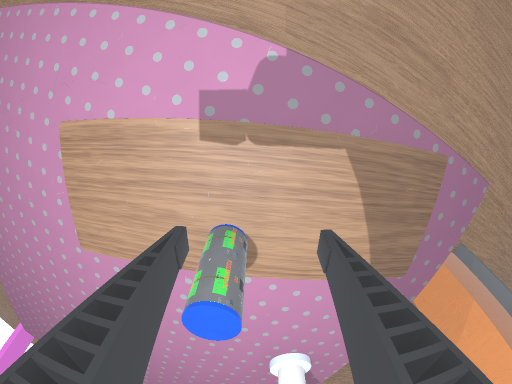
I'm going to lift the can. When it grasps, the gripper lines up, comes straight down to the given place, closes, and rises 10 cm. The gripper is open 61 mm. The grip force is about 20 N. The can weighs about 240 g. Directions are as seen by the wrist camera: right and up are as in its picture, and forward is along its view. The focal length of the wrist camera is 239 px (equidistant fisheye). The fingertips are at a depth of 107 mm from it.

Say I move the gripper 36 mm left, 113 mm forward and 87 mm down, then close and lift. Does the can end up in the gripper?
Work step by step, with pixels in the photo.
Open fingertips: (189, 298) and (249, 302)
Their height above the table: 96 mm
Way in: clear.
The fingers overlap it by 38 mm from their tips.
Width at the pads: 51 mm
Once gripped, the pads press on it about 5° from head-on.
Weight: about 240 g
Center of mass: (220, 275), 10 mm horizontally from the middle of where it's gripped
The pads can hold that.
Answer: Yes
